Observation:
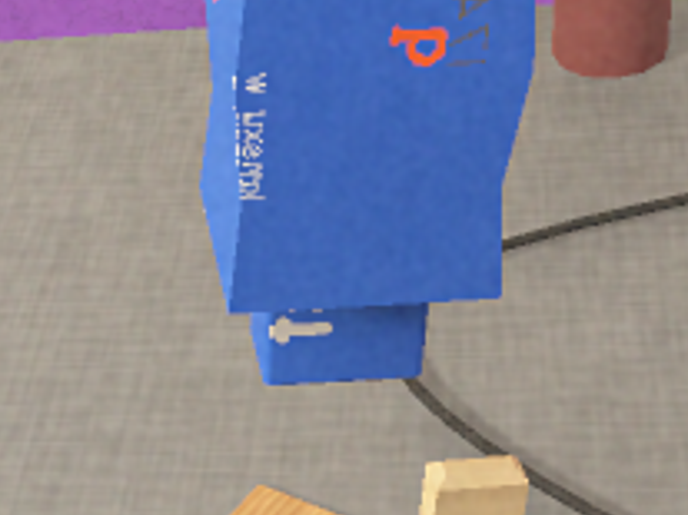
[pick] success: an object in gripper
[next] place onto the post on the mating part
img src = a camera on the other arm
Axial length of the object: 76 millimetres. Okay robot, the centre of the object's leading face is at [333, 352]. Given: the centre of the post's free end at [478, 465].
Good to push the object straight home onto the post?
No. Roll the object 2° anticlockwise, as seen from its rear end. Move the object 10.0 mm to the right and 6.4 mm nearer to the camera. Then push it straight on.
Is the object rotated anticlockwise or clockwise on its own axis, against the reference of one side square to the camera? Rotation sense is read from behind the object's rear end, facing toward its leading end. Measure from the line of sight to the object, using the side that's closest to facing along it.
Anticlockwise
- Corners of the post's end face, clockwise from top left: [440, 461], [510, 455], [516, 469], [446, 474]
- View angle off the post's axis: 52°
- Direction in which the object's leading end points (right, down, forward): [0.04, 0.79, 0.61]
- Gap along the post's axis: 3.2 mm
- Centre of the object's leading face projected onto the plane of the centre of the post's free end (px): [330, 391]
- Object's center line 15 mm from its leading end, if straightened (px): [348, 152]
